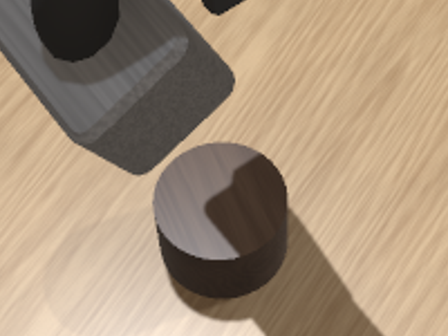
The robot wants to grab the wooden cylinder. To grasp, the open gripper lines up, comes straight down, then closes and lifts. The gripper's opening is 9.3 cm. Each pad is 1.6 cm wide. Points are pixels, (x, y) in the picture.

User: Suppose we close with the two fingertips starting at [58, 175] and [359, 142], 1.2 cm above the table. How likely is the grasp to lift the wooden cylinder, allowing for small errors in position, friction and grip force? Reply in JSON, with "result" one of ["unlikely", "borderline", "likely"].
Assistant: {"result": "unlikely"}
